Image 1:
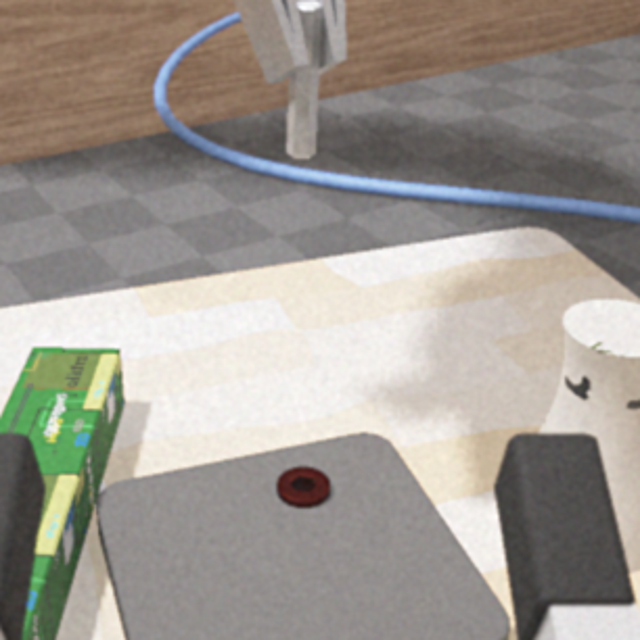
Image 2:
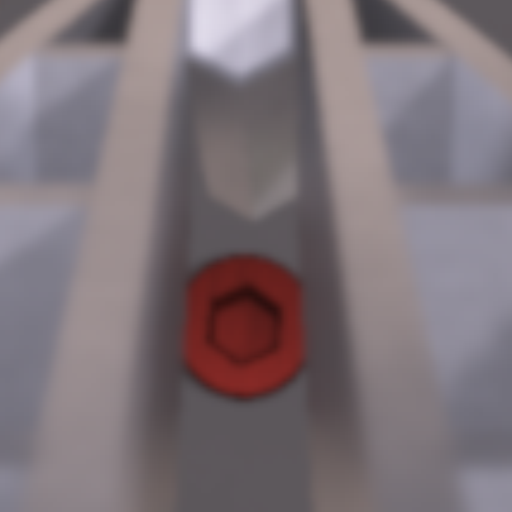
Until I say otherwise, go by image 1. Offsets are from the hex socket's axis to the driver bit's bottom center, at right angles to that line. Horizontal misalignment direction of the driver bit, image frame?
left
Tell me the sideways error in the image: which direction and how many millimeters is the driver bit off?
Left, 1.1 mm
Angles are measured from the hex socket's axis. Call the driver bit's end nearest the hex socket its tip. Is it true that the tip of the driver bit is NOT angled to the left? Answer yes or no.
no
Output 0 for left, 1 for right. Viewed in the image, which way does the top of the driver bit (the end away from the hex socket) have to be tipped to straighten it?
0
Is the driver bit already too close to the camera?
No
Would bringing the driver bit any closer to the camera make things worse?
No
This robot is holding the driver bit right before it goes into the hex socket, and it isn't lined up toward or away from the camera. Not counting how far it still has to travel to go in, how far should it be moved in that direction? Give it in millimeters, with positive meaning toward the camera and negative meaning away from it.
+1.1 mm
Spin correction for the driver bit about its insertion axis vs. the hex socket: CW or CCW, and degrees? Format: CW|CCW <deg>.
CW 6.8
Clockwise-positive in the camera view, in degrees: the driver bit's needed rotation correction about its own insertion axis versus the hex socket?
6.8°
